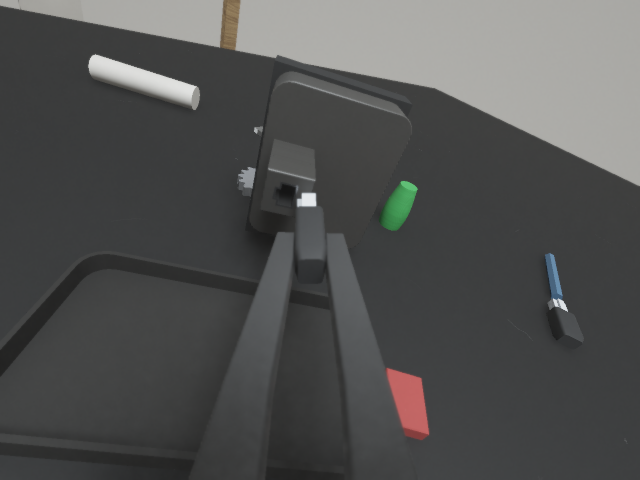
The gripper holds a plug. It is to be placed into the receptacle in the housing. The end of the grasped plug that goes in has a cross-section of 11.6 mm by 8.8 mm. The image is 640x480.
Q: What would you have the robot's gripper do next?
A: Tilt the plug's rear end 2° toward the camera, pivoting on its tip. Roll it 14° clockwise, as seen from its rear end. Move the plug 11.2 mm left and 3.2 mm toward the camera. Then slide it straight in.
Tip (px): (308, 202)
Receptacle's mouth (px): (286, 195)
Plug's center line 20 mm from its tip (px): (309, 227)

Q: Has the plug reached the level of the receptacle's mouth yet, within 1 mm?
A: Yes
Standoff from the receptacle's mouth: 0.4 mm
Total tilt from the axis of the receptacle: 3°
